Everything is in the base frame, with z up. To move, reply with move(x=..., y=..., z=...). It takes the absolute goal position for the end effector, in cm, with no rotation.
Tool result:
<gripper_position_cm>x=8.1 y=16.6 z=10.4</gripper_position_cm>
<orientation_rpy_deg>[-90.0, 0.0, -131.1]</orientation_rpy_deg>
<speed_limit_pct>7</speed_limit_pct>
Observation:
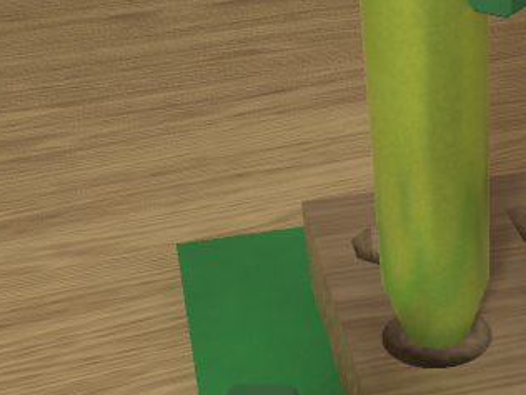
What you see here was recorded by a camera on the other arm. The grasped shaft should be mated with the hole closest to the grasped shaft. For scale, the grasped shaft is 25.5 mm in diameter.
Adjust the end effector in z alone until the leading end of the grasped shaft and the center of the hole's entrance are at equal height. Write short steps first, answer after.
Now at x=8.1 y=16.6 z=10.4
Move by x=0.0 y=0.0 z=-0.2
x: 8.1 + 0.0 = 8.1
y: 16.6 + 0.0 = 16.6
z: 10.4 - 0.2 = 10.2
Answer: move(x=8.1, y=16.6, z=10.2)
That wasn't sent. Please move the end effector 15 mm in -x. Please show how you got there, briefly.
Now at x=8.1 y=16.6 z=10.4
Move by x=-1.5 y=0.0 z=0.0
x: 8.1 - 1.5 = 6.6
y: 16.6 + 0.0 = 16.6
z: 10.4 + 0.0 = 10.4
Answer: move(x=6.6, y=16.6, z=10.4)
